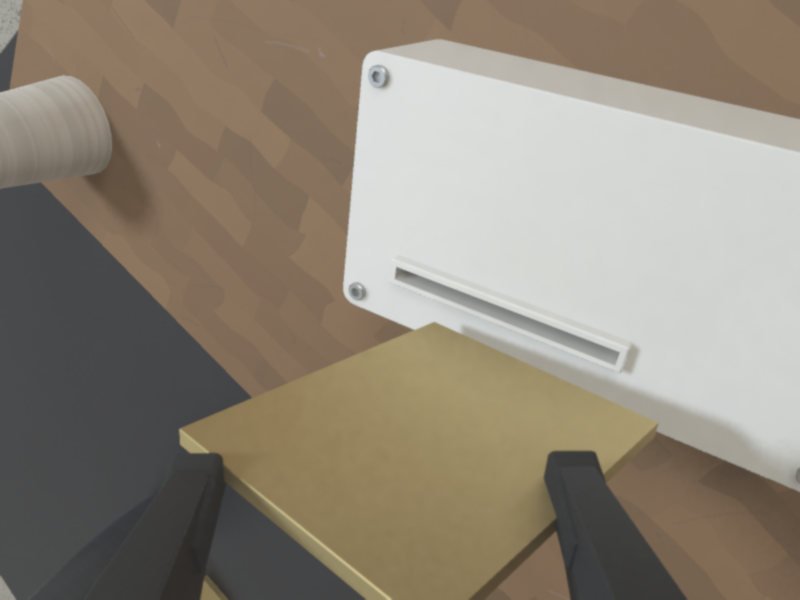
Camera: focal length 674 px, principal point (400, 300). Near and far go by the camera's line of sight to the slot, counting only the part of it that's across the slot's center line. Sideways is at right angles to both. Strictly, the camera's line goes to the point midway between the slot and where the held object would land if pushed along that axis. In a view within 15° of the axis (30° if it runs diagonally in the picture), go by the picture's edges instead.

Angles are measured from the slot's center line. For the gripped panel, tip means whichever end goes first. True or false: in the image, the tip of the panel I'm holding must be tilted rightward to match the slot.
False

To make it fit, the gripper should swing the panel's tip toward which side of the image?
Left

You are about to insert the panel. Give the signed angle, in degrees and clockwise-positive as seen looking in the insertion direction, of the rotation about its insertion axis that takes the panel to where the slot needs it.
+6°

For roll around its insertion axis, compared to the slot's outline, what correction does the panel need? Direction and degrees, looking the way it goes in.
Clockwise 6°

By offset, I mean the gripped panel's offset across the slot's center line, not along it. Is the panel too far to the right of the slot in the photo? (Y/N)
Y

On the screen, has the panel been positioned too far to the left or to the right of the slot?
It has been positioned too far to the right.

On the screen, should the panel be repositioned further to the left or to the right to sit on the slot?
It should be repositioned further to the left.
